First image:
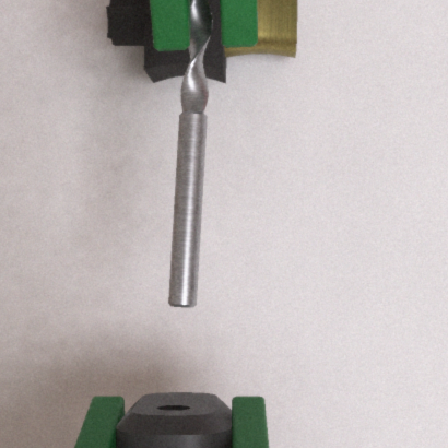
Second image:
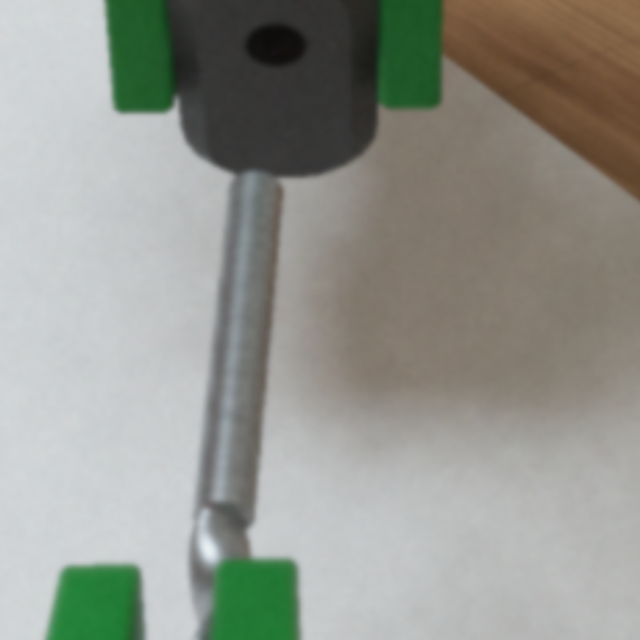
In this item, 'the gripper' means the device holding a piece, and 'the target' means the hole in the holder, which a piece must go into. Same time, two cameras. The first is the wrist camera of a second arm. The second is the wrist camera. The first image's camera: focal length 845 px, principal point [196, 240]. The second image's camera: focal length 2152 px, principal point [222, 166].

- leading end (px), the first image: [182, 307]
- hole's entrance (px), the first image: [173, 407]
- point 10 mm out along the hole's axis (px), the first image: [173, 341]
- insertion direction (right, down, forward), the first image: [0.00, 1.00, -0.04]
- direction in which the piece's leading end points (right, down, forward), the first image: [-0.06, 1.00, -0.05]
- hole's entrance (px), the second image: [275, 45]
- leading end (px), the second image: [256, 185]
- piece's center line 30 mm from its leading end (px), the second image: [222, 530]
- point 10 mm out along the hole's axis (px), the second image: [274, 138]
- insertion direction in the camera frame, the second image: [0.03, -0.76, 0.65]
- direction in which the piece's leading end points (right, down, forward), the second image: [0.09, -0.77, 0.63]
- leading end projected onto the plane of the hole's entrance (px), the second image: [259, 42]
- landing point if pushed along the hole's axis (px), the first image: [182, 408]
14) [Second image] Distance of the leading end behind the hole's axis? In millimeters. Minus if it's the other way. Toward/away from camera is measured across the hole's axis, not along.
0
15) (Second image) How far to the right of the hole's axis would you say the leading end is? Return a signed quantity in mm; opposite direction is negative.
-1
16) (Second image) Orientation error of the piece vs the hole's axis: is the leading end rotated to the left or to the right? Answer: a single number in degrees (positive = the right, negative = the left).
3.4
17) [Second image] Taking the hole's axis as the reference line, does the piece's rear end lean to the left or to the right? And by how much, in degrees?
left, 3.4 degrees
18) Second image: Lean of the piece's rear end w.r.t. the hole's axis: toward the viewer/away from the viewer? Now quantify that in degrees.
away, 1.1 degrees
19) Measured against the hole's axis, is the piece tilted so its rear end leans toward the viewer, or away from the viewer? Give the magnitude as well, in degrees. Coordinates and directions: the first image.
away, 0.7 degrees
